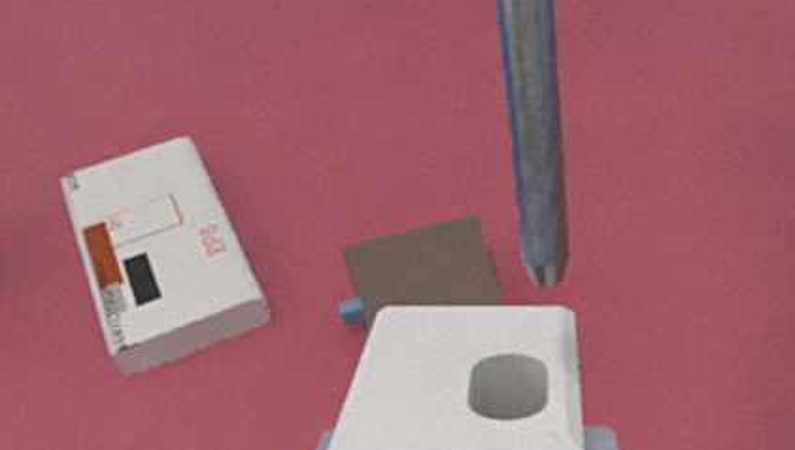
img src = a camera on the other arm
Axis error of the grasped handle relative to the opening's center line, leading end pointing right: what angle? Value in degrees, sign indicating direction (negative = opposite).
4.6
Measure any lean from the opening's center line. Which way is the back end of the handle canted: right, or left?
It's canted left.
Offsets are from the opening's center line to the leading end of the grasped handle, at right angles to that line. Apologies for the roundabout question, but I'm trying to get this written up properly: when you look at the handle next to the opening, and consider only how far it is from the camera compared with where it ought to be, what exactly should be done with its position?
Move it closer to the camera
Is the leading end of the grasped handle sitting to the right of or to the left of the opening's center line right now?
right
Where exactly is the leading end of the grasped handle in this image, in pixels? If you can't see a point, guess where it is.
(548,273)
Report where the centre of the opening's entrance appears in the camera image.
(508,385)
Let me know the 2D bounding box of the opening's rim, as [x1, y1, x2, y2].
[467, 353, 548, 420]
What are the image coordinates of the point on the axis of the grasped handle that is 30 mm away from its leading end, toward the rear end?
(528,28)
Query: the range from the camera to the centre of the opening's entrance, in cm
12.1 cm
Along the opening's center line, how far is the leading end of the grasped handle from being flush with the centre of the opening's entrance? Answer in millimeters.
15.3 mm
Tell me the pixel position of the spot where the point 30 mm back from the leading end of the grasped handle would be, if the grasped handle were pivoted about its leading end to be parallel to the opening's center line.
(549,28)
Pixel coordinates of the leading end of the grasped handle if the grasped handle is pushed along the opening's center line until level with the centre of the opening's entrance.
(547,373)
